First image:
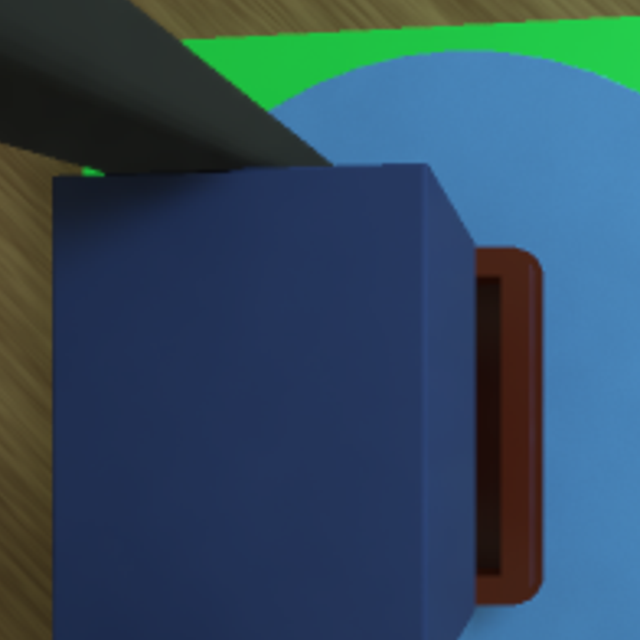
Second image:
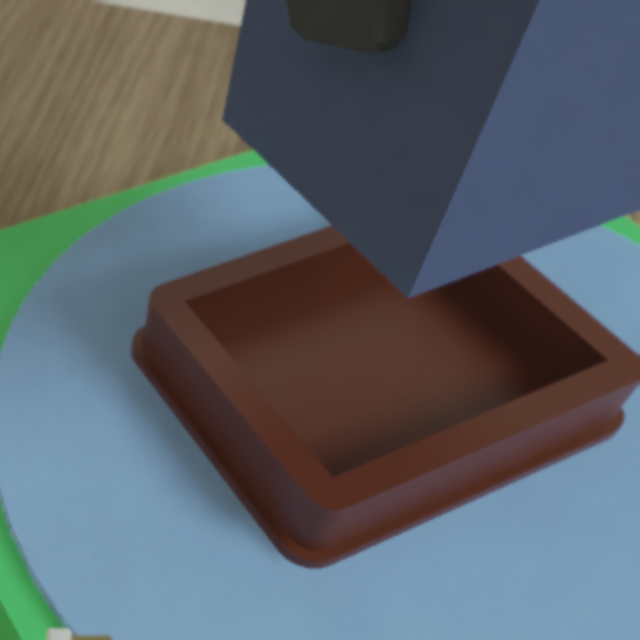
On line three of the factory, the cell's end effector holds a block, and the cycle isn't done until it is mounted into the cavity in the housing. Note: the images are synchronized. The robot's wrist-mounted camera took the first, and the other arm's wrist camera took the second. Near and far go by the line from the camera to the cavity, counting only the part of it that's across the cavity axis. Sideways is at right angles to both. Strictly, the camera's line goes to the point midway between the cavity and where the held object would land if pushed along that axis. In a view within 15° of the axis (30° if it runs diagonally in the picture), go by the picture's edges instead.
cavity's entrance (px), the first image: (389, 426)
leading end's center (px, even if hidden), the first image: (339, 427)
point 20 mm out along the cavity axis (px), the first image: (367, 426)
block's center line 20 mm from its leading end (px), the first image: (304, 427)
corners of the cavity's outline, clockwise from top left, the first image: (280, 280), (501, 276), (501, 576), (280, 571)
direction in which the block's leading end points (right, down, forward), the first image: [0.13, 0.00, 0.99]
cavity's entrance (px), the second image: (390, 329)
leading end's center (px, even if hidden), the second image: (466, 150)
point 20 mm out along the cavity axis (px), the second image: (427, 245)
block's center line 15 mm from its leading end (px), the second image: (505, 58)
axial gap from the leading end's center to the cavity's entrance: 38.4 mm
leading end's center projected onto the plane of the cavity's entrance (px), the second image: (388, 328)
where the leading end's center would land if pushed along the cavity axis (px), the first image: (387, 427)
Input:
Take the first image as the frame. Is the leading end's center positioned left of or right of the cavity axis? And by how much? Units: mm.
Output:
0.5 mm left
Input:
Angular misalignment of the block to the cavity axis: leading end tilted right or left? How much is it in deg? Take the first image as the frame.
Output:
0°
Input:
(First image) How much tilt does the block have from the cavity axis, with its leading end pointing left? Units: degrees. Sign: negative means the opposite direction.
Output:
0
